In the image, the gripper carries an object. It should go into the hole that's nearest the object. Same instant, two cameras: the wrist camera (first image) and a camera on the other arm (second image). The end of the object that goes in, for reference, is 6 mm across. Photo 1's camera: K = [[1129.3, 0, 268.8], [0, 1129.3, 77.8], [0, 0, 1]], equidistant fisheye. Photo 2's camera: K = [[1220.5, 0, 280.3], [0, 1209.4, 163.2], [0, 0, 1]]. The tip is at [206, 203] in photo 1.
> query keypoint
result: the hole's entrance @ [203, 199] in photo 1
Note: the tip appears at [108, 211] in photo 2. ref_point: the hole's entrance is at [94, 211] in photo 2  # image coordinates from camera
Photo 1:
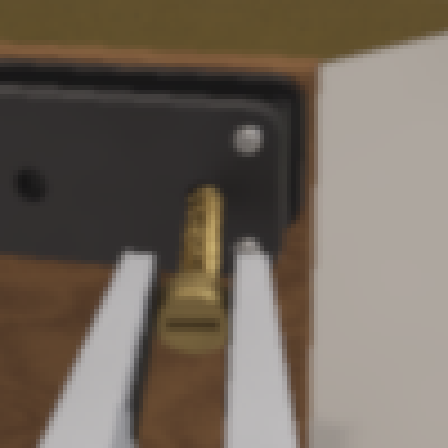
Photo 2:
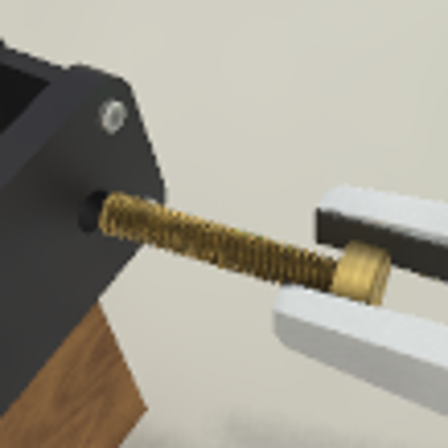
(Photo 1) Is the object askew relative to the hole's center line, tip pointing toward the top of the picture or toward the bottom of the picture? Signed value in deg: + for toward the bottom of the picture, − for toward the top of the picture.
-8

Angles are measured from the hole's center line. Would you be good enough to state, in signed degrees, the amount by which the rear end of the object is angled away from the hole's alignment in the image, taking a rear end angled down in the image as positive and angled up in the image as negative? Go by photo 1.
+8°

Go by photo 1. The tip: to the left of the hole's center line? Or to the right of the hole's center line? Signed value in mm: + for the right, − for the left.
+0.9

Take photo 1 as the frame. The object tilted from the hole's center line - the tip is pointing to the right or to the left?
left

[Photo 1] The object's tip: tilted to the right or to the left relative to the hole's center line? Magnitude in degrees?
left, 11°

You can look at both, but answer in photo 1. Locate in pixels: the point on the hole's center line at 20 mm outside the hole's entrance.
[173, 239]

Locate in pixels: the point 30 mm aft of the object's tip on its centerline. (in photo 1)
[196, 293]

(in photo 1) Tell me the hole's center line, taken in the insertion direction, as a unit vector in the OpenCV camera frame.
[0.19, -0.22, 0.96]

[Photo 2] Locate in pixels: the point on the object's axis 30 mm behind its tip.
[316, 274]

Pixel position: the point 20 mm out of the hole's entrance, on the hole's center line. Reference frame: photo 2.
[213, 262]

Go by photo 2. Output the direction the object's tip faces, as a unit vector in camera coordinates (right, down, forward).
[-0.93, -0.27, 0.24]

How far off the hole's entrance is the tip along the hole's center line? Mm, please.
1.8 mm

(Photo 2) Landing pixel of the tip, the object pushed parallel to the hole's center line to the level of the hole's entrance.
[98, 207]

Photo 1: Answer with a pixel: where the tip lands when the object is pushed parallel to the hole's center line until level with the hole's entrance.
[208, 200]
